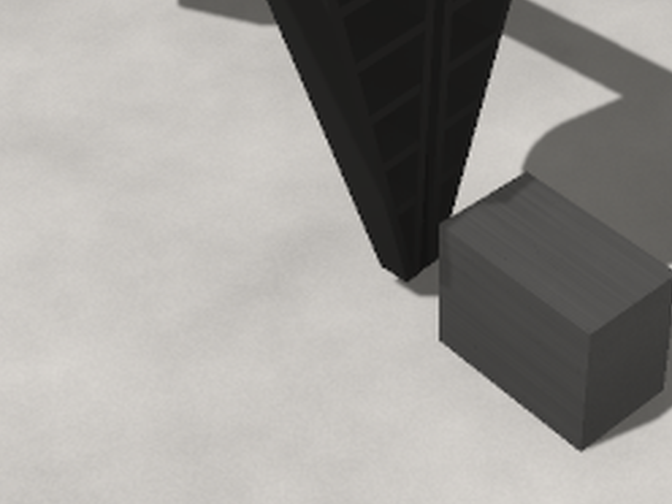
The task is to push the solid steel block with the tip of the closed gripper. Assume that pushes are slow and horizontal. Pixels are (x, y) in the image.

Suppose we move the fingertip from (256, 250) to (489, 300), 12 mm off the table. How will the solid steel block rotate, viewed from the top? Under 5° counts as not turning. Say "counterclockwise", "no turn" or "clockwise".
no turn
